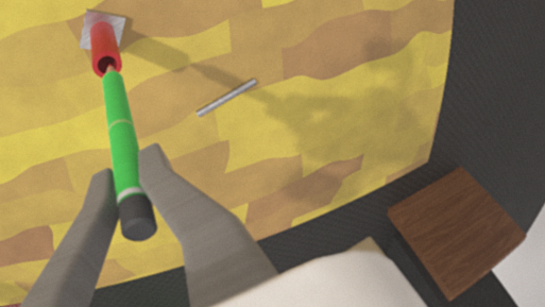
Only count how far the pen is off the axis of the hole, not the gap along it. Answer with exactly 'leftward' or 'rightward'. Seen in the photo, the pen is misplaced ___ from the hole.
rightward
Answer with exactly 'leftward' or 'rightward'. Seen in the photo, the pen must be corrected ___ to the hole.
leftward
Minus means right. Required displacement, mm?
1.5 mm
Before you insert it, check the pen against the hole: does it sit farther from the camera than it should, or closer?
Closer
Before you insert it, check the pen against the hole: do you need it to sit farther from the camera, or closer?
Farther
